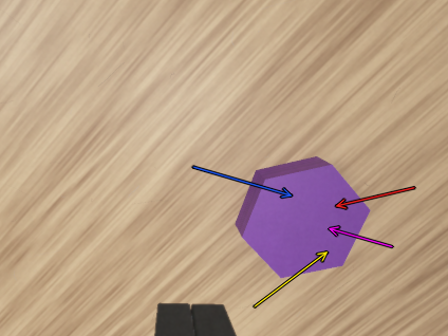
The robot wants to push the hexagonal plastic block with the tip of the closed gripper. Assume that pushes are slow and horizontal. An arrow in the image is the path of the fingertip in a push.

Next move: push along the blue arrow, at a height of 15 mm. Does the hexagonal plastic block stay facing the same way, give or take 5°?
No.
